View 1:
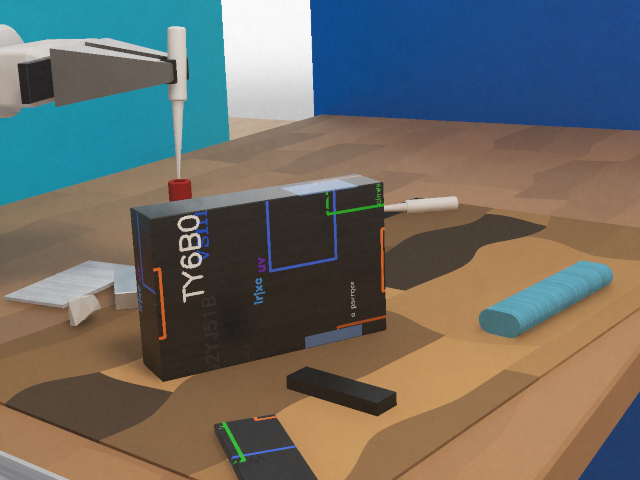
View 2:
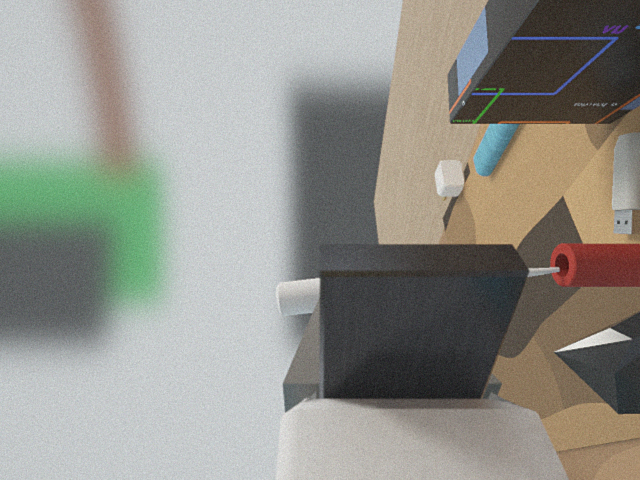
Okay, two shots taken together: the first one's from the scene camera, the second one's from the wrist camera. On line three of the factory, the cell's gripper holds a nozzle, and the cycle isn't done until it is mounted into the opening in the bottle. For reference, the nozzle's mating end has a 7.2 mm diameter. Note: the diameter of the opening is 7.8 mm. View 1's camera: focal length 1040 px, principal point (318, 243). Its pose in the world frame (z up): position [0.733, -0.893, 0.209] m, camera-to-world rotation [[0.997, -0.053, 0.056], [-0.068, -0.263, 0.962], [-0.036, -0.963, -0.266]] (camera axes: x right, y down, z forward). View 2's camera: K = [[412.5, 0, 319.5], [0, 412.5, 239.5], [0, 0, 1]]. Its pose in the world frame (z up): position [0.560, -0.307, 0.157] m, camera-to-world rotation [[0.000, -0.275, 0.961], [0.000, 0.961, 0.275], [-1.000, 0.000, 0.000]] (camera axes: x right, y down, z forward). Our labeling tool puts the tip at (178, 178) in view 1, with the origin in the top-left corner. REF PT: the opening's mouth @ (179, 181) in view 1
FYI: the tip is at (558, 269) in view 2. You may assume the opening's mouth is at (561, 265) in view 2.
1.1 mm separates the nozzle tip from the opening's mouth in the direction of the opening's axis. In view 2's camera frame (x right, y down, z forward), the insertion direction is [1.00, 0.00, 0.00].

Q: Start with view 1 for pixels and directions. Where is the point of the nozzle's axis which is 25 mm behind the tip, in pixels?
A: (178, 137)
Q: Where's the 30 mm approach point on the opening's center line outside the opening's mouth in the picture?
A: (175, 132)
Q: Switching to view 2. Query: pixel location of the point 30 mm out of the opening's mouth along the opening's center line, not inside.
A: (468, 265)
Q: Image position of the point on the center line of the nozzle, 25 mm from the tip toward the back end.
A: (478, 278)
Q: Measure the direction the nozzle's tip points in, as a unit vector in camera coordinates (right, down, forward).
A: [0.99, -0.12, -0.08]
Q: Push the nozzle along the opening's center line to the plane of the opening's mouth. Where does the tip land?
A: (561, 269)
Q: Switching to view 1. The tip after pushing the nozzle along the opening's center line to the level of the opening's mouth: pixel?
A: (178, 180)
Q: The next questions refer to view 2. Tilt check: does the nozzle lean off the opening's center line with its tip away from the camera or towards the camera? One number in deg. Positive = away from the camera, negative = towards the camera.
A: -5
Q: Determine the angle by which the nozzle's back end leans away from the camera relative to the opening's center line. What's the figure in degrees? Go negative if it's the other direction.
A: 5
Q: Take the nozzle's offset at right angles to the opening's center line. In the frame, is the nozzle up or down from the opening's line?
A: It's down from the line in the frame.
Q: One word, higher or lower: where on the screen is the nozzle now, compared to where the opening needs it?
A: lower
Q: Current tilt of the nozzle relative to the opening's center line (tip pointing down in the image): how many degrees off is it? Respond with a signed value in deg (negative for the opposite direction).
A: -6
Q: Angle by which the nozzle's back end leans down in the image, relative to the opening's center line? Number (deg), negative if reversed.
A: 6
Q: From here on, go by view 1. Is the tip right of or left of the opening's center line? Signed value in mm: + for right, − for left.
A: 0
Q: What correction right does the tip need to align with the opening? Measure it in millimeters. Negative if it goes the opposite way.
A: 0
